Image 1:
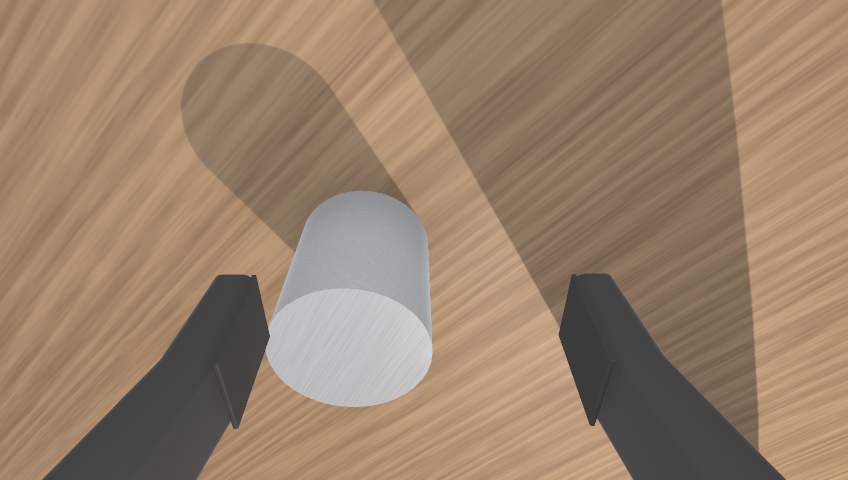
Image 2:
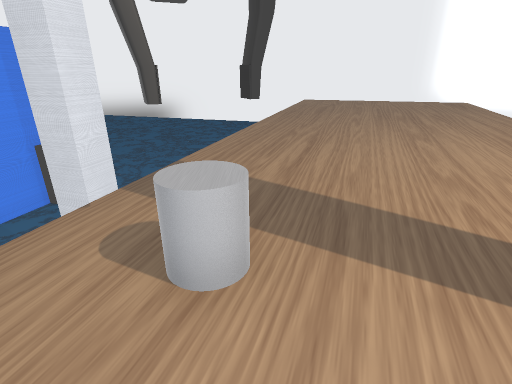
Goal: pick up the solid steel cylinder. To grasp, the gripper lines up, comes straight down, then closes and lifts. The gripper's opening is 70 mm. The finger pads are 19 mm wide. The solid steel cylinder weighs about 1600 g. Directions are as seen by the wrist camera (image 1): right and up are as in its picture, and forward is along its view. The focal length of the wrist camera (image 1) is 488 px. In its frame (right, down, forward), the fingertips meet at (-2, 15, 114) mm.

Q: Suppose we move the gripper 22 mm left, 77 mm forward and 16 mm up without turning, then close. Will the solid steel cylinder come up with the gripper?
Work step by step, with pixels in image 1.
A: Open fingertips: (271, 239) and (451, 239)
Their height above the table: 36 mm
Way in: clear.
The fingers overlap it by 33 mm from their tips.
They meet a corner or a slope.
That's too steep for friction to hold.
Answer: No.

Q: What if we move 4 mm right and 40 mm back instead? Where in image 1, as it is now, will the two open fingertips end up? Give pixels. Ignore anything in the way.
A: (202, 344) and (668, 341)

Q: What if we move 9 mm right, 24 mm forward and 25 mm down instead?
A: (324, 384) and (571, 382)

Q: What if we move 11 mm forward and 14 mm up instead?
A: (276, 246) and (552, 246)

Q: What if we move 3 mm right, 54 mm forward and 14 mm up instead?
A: (323, 244) and (527, 243)
